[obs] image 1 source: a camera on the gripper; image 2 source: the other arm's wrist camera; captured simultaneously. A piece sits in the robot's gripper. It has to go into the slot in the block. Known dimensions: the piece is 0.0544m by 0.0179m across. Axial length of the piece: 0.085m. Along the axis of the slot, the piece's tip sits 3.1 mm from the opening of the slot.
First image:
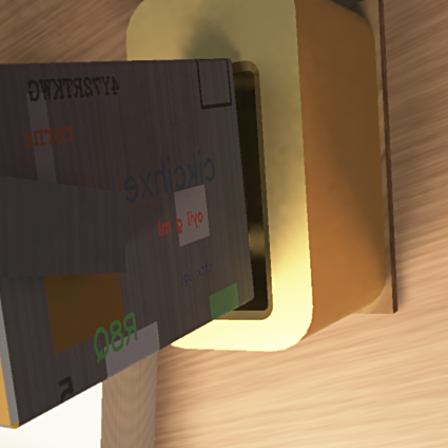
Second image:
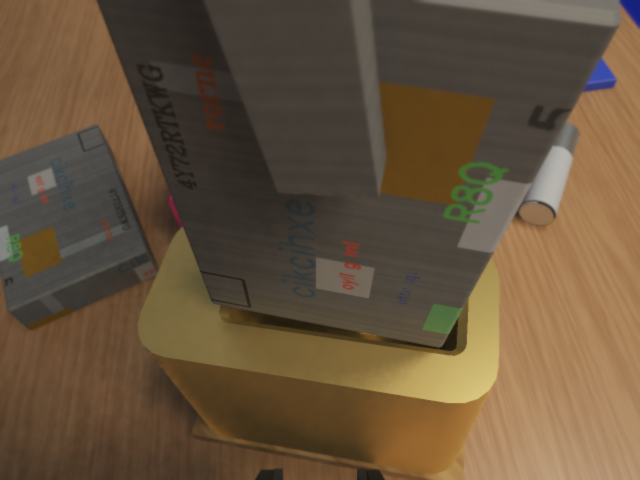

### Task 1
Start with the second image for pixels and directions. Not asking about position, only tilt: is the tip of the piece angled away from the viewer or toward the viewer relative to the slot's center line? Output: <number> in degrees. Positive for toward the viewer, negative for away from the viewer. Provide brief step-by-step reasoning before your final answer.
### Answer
Tip at (331, 292)
30 mm back along its center line: (334, 223)
If it were straight, that would be at (321, 214)
The difference has a component of 9.4 px toward the viewer
At about 4.09 px/mm, that's 9.4 / 4.09 = 2.3 mm
Its back end leans asin(2.3 / 30) = 4° that way, so its tip points away from the viewer
So: -4
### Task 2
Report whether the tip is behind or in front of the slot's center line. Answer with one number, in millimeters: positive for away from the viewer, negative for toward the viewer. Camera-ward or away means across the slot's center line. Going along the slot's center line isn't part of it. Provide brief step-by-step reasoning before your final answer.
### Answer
The second image: tip at (331, 292), slot at (343, 296)
The first image: tip at (209, 184), slot at (220, 195)
Let g be the gap along the axis, d the offset away from the second image's camera, and s the offset to the right in the second image
s ≈ -2.9 mm
In the second image it looks 1.2 mm out along the axis: 0.5 g + 0.87 d + 0.02 s = 1.2
In the first image it looks 2.2 mm out along the axis: 0.41 g - 0.88 d - 0.24 s = 2.2
Solving: g = 3.0 mm, d = -0.3 mm
So: -0.3
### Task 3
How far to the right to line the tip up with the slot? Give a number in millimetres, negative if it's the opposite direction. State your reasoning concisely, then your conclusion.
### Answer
Tip at (331, 292), slot at (343, 296)
Gap along the axis ≈ 3.1 mm
Pushed straight in, it lands at (331, 299)
Its miss has a component of 12.0 px to the left
Scale that way ≈ 4.11 px/mm
Offset = 12.0 / 4.11 = 2.9 mm
So: 2.9
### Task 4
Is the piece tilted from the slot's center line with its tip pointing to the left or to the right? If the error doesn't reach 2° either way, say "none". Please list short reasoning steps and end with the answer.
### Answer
Tip at (331, 292)
30 mm back along its center line: (334, 223)
If it were straight, that would be at (321, 214)
The difference has a component of 12.5 px to the right
At about 5.19 px/mm, that's 12.5 / 5.19 = 2.4 mm
Its back end leans asin(2.4 / 30) = 5° that way, so its tip points to the left
So: left
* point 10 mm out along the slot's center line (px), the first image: (201, 196)
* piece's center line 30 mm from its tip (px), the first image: (140, 203)
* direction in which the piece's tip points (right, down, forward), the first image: [0.61, -0.22, 0.76]
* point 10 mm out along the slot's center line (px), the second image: (341, 275)
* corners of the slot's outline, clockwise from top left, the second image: (246, 252), (461, 278), (457, 348), (225, 315)
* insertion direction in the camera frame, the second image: [0.08, 0.58, 0.81]
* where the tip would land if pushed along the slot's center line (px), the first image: (215, 183)
